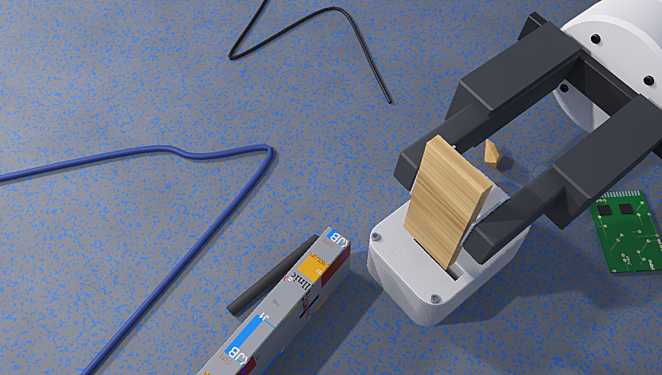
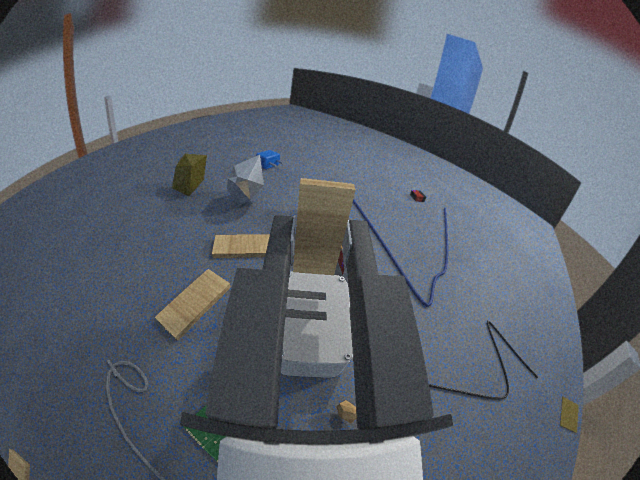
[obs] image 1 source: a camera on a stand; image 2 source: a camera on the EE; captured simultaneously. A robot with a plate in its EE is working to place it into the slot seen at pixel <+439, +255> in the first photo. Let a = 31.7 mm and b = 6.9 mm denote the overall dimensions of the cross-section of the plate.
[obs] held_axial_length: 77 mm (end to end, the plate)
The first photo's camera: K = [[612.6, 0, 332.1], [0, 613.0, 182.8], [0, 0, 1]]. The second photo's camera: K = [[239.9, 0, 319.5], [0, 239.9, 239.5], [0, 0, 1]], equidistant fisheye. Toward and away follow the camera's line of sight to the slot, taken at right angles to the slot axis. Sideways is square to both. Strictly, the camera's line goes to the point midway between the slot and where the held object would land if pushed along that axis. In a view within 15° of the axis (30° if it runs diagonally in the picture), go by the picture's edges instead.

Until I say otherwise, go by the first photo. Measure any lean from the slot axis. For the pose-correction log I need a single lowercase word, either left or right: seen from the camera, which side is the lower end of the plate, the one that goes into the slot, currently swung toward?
left

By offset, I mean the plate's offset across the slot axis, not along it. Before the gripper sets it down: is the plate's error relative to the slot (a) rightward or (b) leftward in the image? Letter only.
b

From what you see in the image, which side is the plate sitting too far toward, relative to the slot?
The left

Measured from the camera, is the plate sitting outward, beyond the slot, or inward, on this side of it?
Inward

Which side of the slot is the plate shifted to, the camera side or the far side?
The camera side, 6 mm.

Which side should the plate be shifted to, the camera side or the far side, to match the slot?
The far side, 6 mm.
